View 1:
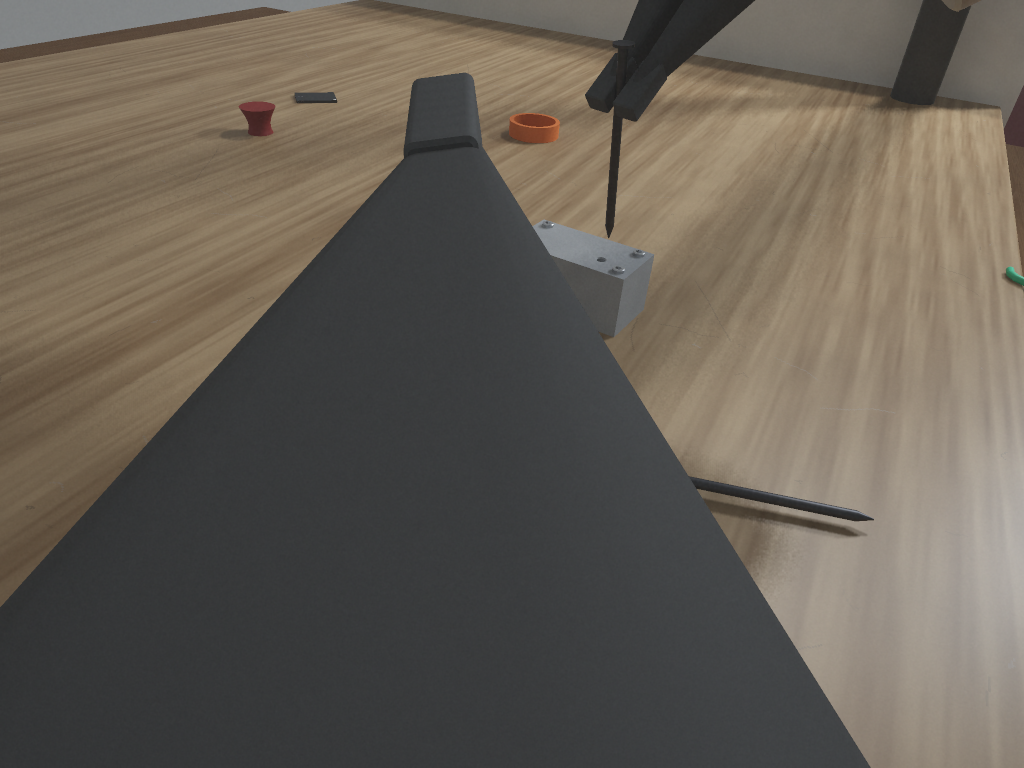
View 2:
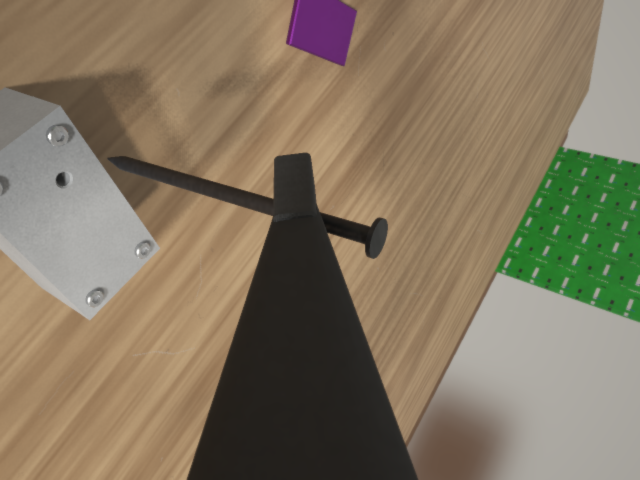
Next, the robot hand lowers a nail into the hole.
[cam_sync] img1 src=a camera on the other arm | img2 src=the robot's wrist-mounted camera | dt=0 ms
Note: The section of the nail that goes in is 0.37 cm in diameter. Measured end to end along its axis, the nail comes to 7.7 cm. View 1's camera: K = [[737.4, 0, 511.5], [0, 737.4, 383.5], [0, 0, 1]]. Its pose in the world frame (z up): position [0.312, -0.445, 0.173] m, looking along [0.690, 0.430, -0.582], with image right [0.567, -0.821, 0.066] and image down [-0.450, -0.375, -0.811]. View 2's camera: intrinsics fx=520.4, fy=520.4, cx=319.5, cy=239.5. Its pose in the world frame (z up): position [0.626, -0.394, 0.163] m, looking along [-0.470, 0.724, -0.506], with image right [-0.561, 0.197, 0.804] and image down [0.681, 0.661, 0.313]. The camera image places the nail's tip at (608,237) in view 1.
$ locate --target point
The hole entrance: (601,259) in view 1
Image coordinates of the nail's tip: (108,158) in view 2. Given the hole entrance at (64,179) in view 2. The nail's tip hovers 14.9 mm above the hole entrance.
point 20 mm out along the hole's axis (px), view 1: (607,217)
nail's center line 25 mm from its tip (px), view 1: (612,182)
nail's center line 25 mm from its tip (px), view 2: (179,179)
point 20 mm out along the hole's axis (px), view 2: (107,199)
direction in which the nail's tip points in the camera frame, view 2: [-0.86, -0.27, 0.44]
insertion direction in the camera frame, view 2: [-0.80, -0.31, 0.51]
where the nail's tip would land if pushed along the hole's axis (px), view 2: (75,145)
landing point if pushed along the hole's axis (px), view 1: (603,269)
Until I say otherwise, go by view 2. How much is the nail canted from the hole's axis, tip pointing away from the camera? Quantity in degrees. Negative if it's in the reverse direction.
-4.2
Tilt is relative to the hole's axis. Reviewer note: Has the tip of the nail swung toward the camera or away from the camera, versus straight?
The tip has swung 4.2° toward the camera.
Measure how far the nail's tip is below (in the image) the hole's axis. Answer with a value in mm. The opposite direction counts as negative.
-9.8
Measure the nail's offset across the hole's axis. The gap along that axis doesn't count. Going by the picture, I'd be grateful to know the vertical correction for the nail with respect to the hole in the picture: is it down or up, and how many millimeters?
Down, 9.8 mm
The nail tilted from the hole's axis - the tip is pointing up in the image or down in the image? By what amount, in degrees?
down, 3.7°
